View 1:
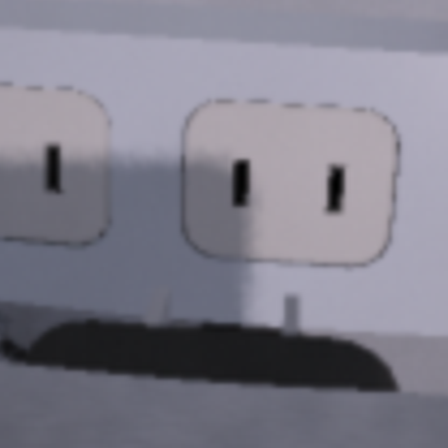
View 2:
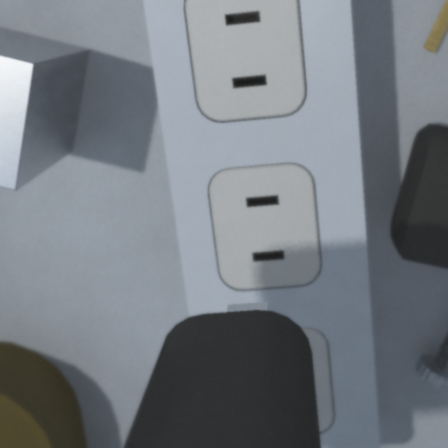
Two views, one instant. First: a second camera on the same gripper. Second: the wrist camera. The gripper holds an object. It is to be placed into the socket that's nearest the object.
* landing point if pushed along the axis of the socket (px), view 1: [255, 177]
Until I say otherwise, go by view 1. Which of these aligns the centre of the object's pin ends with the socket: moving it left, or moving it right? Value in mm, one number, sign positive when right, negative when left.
4.6
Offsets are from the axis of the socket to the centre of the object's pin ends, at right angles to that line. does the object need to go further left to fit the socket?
no
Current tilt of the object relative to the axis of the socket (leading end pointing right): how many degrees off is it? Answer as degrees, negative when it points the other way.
-0.9
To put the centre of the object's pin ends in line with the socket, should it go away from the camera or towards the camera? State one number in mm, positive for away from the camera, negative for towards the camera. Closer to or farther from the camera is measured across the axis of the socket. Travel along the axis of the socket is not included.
0.5
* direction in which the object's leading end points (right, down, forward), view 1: [0.06, -0.23, 0.97]
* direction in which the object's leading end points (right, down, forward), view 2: [0.05, -0.24, 0.97]
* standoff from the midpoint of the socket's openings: 38.9 mm
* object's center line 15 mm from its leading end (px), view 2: [246, 400]
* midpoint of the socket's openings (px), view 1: [288, 186]
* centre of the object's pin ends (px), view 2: [253, 342]
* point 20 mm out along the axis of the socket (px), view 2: [261, 267]
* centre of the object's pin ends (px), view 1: [226, 317]
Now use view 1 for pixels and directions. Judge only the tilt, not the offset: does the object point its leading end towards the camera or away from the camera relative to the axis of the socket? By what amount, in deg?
0.1° away
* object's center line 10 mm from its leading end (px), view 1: [217, 369]
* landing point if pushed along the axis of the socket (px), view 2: [263, 248]
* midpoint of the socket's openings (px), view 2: [265, 228]
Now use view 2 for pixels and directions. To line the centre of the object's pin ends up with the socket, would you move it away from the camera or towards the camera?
towards
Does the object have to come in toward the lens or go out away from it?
in
